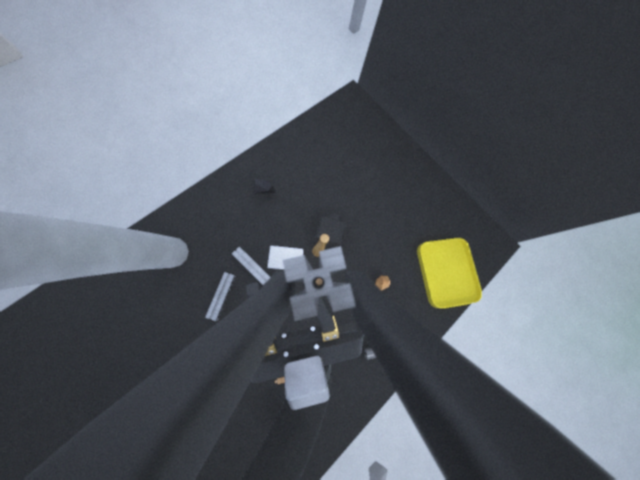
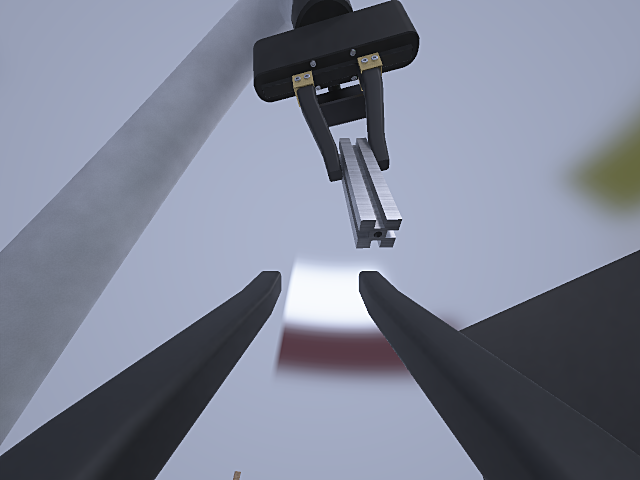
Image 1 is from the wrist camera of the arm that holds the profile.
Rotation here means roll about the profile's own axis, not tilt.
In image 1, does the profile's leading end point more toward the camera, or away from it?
Away

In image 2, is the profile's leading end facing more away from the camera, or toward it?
Toward

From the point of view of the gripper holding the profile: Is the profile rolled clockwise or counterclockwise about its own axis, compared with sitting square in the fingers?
Counterclockwise

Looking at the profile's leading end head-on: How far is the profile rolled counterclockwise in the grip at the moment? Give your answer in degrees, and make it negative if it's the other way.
-13

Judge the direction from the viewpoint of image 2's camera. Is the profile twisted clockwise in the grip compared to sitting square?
Yes
